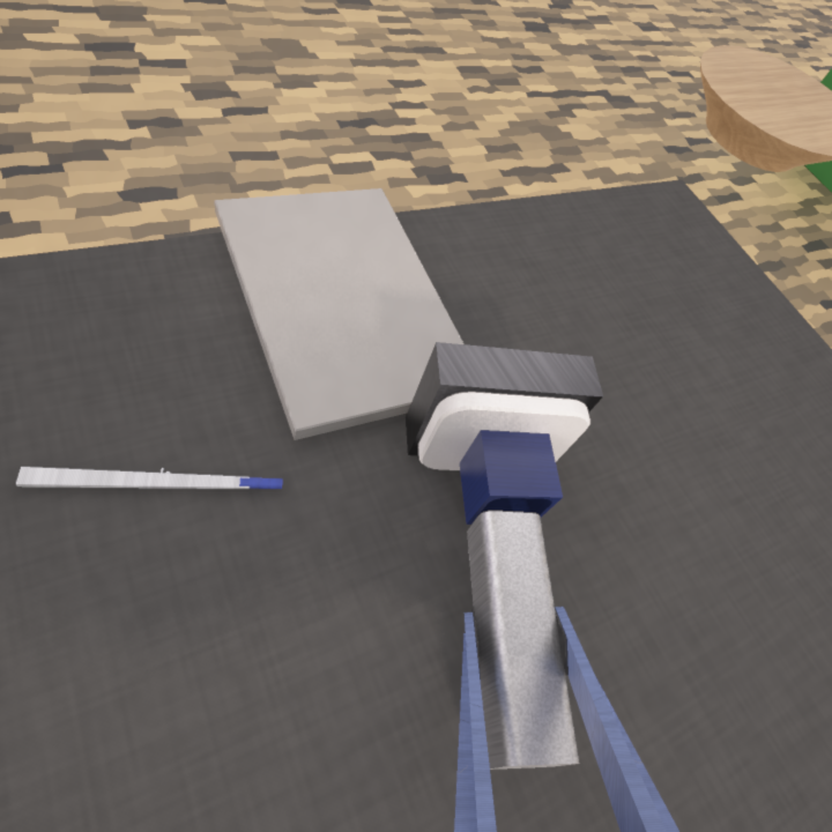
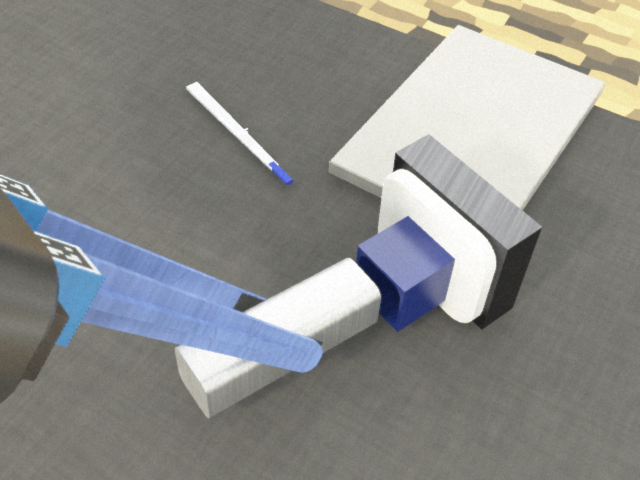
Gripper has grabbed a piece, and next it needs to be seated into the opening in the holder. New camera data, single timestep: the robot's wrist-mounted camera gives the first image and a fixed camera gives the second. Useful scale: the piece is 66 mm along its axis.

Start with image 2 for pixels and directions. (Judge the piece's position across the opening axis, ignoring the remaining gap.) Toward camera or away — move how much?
2.7 mm toward the camera.
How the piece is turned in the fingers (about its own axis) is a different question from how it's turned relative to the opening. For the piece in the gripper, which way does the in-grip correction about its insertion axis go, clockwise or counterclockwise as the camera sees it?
counterclockwise
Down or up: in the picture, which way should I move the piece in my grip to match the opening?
down
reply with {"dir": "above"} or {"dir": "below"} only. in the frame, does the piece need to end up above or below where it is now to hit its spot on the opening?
{"dir": "below"}
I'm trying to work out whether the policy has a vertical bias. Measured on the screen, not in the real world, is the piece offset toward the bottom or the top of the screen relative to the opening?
Top
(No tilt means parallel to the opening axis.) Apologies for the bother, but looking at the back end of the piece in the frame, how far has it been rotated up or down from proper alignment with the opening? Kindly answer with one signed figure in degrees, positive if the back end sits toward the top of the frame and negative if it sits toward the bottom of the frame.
+3°
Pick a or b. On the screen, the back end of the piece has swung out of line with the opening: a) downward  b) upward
b
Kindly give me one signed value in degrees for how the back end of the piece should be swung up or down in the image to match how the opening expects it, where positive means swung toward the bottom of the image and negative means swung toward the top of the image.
+3°
